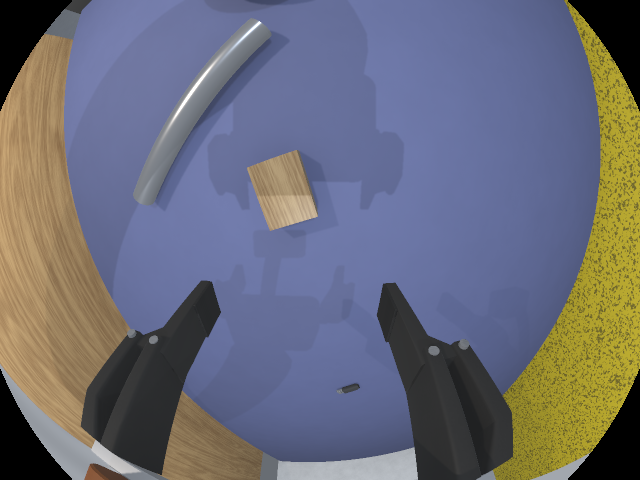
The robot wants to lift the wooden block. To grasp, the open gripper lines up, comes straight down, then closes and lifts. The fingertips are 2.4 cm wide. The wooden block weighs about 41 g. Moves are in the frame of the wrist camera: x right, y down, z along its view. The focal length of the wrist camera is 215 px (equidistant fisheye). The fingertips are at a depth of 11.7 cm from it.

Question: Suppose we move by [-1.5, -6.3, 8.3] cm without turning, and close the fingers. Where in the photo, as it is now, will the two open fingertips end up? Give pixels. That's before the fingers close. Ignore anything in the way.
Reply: [241, 210] and [340, 210]

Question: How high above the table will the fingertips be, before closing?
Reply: 1.1 cm

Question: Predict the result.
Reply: It's held firmly, and lifts cleanly.
